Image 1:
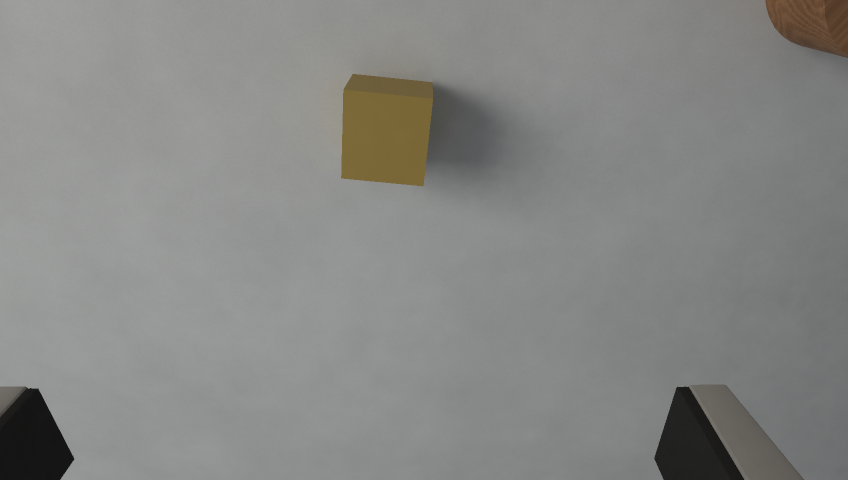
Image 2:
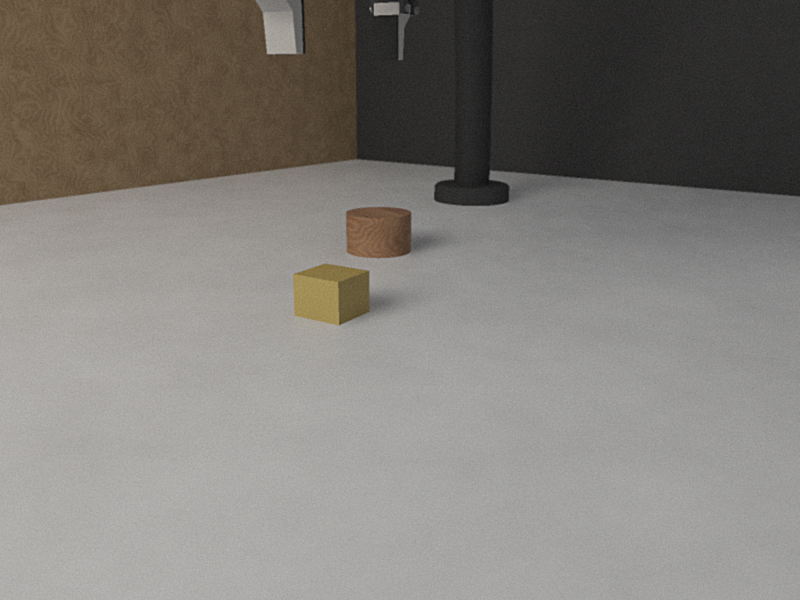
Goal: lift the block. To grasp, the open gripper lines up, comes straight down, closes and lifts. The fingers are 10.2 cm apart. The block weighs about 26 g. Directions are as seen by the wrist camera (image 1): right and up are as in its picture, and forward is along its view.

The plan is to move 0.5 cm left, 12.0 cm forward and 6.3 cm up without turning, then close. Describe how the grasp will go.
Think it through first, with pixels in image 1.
Open fingertips: (256, 160) and (511, 158)
Their height above the table: 1.5 cm
Way in: clear.
The fingers overlap it by 1.1 cm from their tips.
Width at the pads: 3.2 cm
Once gripped, the pads press on it head-on.
Weight: about 26 g
Center of mass: (387, 129), 1.2 cm horizontally from the middle of where it's gripped
The pads can hold that.
Answer: It's held firmly, and lifts cleanly.
